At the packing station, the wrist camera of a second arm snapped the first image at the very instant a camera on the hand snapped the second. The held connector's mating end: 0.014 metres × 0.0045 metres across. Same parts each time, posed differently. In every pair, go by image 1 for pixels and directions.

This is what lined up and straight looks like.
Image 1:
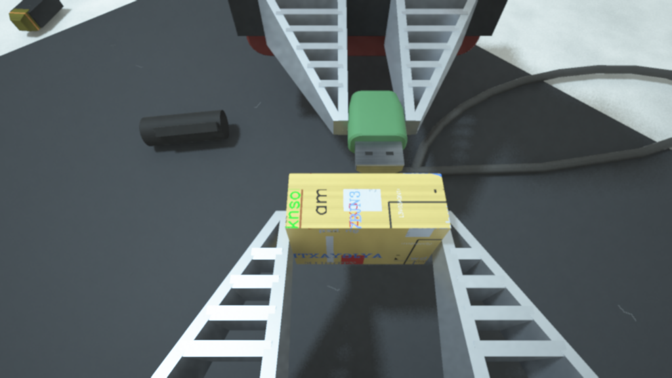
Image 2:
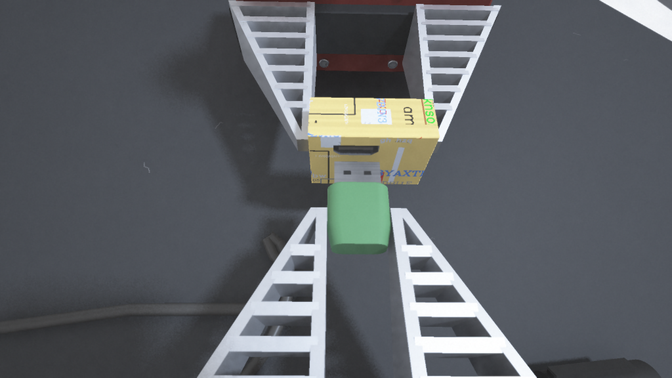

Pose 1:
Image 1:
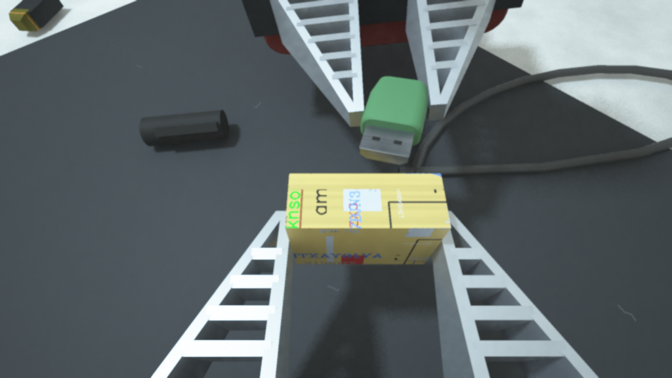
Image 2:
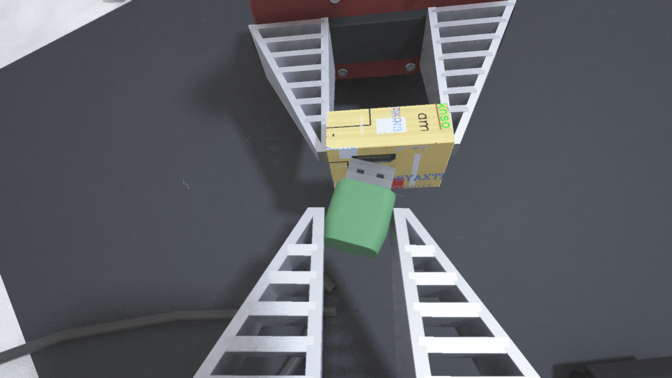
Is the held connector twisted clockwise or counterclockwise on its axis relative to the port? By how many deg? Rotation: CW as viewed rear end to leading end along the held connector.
4° clockwise
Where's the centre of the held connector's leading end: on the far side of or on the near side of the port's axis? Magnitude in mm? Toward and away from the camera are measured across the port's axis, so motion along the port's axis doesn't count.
5 mm to the near side
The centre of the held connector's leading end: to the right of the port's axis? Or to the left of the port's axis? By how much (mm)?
1 mm right
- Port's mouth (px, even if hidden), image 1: [380, 186]

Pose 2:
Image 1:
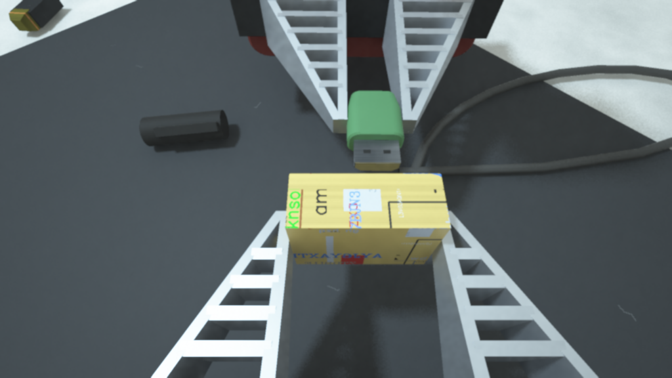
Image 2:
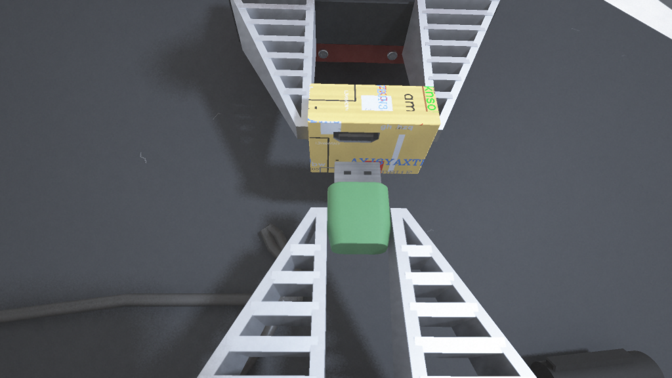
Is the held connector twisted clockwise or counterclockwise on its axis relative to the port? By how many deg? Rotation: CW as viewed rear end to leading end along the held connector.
1° counterclockwise
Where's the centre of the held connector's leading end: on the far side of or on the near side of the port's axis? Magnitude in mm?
3 mm to the far side
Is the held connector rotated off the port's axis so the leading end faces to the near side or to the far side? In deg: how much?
1° to the far side
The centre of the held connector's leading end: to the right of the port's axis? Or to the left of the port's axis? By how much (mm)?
1 mm left
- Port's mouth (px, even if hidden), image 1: [380, 186]

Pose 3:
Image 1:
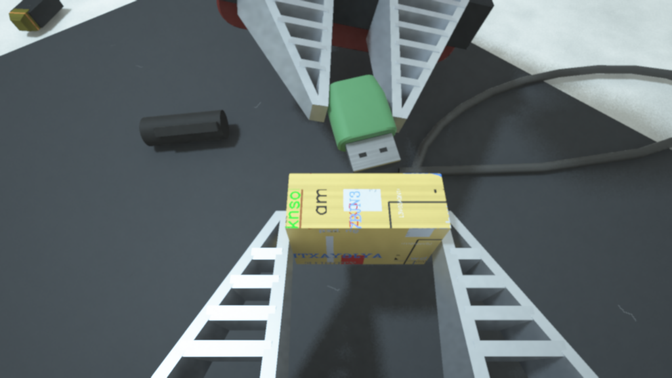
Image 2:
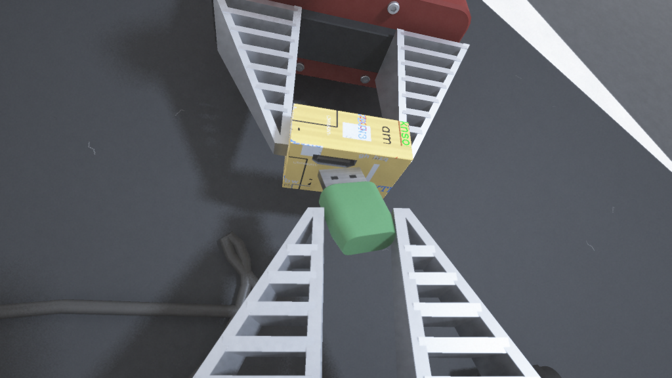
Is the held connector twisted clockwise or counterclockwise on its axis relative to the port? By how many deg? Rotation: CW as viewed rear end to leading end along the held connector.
1° clockwise
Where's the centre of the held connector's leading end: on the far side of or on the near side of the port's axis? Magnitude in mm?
2 mm to the near side
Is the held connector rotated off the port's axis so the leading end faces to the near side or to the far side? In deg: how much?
17° to the far side
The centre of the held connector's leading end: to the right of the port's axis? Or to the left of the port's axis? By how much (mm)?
1 mm left
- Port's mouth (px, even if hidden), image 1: [380, 186]

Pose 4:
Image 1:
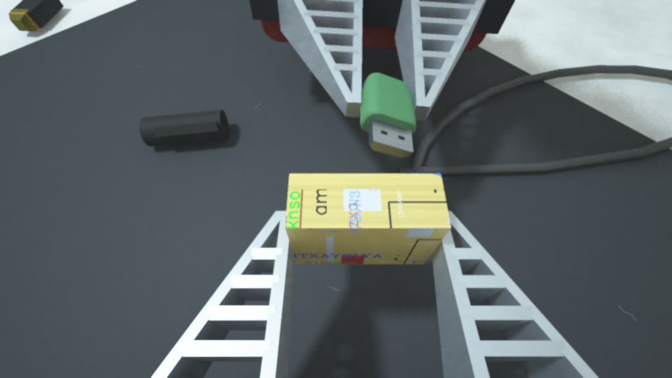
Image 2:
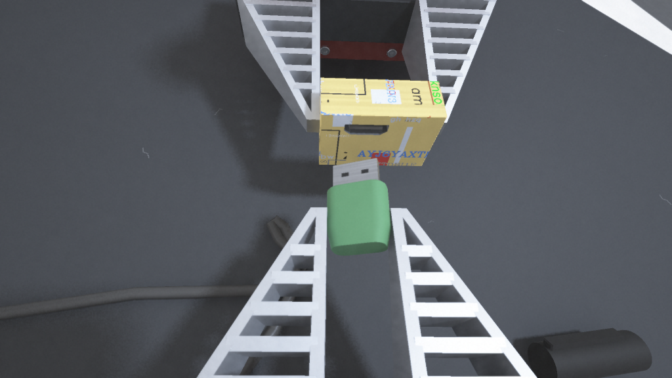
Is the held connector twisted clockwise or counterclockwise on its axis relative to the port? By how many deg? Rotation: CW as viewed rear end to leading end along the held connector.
22° counterclockwise
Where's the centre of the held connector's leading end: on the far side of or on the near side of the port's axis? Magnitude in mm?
2 mm to the far side
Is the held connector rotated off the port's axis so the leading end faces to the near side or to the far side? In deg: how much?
0°
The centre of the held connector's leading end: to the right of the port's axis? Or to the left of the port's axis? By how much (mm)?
4 mm right
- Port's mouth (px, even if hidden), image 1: [380, 186]

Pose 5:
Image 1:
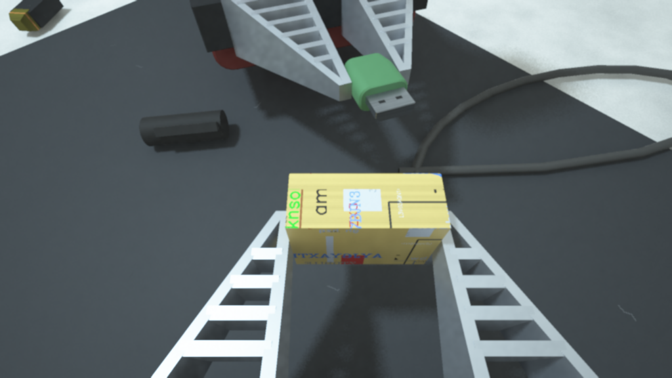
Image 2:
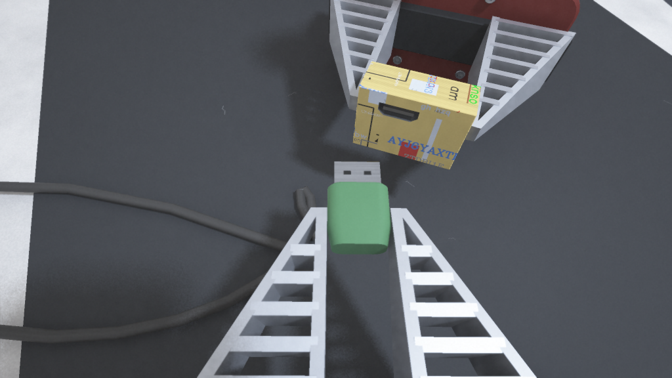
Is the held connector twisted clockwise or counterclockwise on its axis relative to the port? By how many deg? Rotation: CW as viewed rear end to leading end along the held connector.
0°
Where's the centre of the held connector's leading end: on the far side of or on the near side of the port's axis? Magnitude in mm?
2 mm to the far side
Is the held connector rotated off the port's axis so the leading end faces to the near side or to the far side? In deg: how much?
2° to the near side
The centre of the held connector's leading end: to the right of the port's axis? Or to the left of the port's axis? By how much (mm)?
7 mm right
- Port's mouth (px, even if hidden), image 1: [380, 186]
